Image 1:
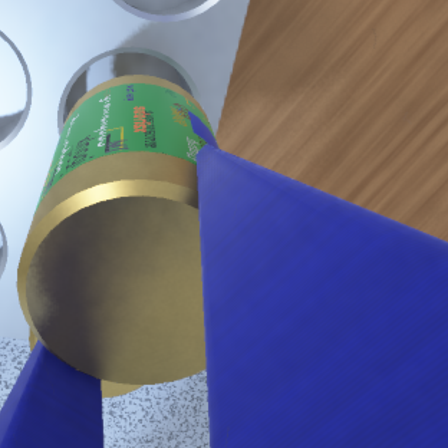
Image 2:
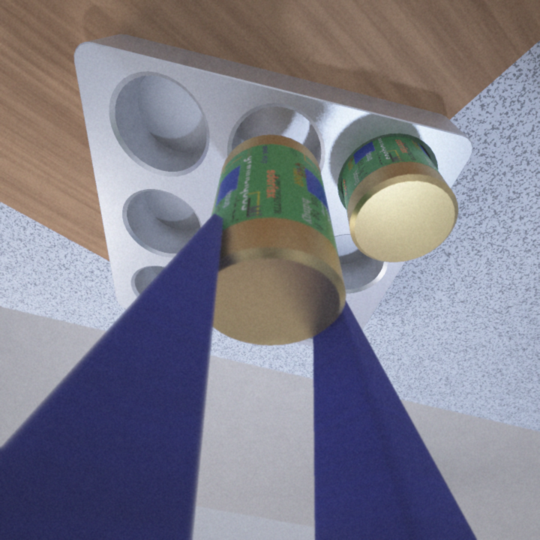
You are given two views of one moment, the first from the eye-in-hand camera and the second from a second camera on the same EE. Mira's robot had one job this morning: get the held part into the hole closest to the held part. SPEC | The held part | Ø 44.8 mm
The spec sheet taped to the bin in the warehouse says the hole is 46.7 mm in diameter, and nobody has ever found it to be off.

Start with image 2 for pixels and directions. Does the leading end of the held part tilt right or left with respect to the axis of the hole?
left

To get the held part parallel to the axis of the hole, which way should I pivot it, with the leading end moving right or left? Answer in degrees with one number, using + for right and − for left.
6

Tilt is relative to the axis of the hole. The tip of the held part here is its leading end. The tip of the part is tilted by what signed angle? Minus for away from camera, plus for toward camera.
+3°

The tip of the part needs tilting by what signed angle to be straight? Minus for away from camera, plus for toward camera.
-3°
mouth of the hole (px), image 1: x=130, y=120
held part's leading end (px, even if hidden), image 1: x=136, y=146
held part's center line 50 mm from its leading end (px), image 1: x=138, y=235
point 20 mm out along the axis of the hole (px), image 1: x=135, y=136
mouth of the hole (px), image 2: x=275, y=156
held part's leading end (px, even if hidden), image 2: x=271, y=182
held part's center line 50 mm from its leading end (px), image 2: x=270, y=259
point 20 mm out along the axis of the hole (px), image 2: x=272, y=173
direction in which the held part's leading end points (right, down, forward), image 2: [0.00, -0.71, 0.70]
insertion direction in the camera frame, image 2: [0.09, -0.65, 0.76]
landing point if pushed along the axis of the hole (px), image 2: x=276, y=157
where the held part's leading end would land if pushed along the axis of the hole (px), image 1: x=129, y=121

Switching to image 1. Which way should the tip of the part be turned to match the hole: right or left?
Left
